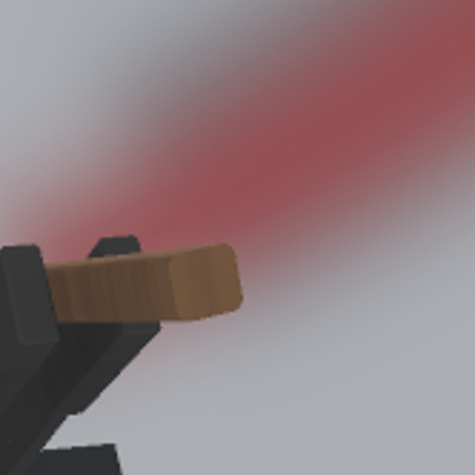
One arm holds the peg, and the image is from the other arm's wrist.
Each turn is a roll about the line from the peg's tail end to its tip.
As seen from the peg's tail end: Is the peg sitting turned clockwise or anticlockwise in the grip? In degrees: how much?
clockwise, 8.0°

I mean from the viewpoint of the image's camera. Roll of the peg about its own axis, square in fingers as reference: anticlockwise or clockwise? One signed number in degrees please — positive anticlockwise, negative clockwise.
8.0
